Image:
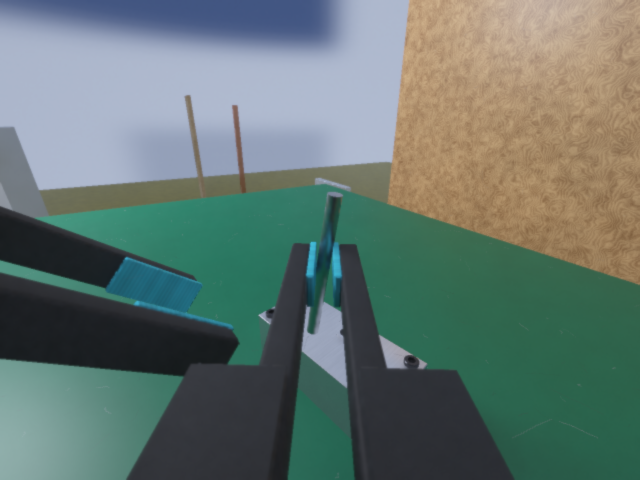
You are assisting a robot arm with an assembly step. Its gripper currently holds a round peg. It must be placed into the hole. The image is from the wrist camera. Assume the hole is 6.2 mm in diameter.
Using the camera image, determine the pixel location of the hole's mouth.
[345, 332]

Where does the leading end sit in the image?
[312, 329]

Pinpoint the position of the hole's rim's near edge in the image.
[345, 336]

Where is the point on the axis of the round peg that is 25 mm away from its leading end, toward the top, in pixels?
[319, 286]

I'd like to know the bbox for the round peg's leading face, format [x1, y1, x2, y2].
[306, 325, 318, 334]

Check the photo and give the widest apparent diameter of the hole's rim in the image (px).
12

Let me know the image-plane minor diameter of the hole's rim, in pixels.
8

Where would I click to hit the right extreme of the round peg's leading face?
[318, 330]

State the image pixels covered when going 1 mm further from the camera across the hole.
1.3

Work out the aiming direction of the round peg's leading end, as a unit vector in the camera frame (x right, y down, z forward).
[-0.14, 0.89, 0.44]

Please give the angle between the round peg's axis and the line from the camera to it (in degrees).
46

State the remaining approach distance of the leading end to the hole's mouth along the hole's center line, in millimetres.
11.7 mm

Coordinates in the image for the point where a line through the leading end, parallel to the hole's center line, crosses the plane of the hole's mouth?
[312, 349]

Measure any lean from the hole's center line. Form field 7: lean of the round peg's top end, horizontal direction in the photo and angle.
Right, 8°

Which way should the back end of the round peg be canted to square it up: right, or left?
It should be canted left.

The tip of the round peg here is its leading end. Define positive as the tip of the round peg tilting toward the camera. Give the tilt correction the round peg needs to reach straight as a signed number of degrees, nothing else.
3

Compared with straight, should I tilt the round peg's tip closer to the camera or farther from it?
Closer to the camera.

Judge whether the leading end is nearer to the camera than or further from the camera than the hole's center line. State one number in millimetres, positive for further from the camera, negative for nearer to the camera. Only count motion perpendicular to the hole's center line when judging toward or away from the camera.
-12.7
